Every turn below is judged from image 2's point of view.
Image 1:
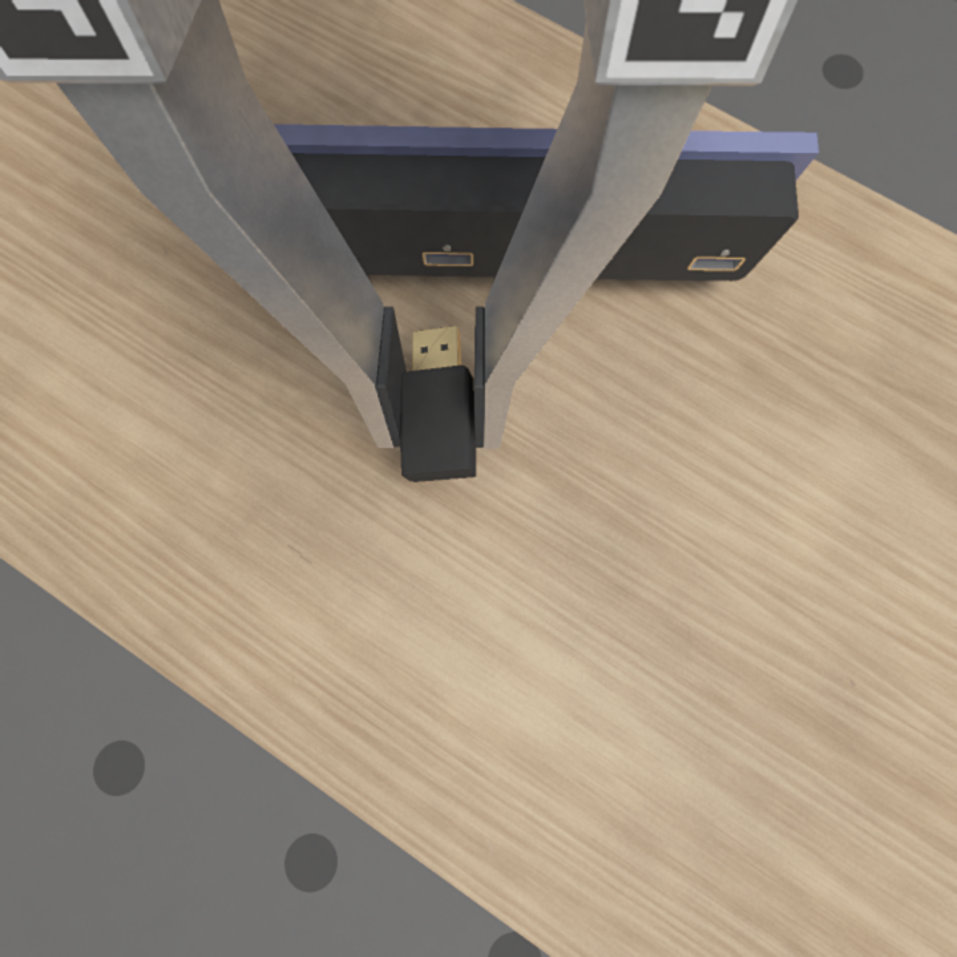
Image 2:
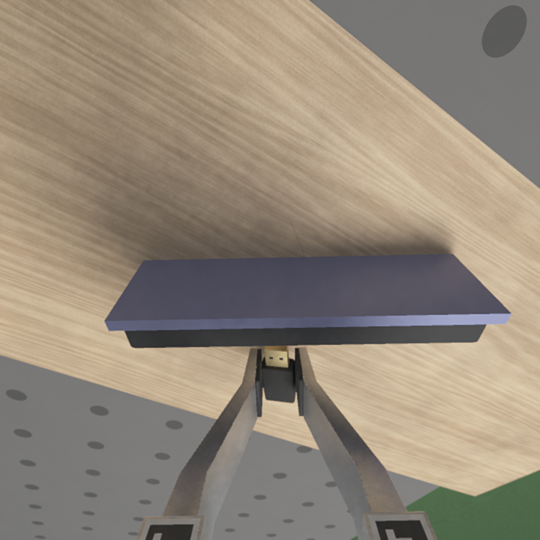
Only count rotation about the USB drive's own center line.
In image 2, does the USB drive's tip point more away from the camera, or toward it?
Toward
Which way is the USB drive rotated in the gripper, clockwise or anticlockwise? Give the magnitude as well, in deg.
Clockwise, 11.2 degrees
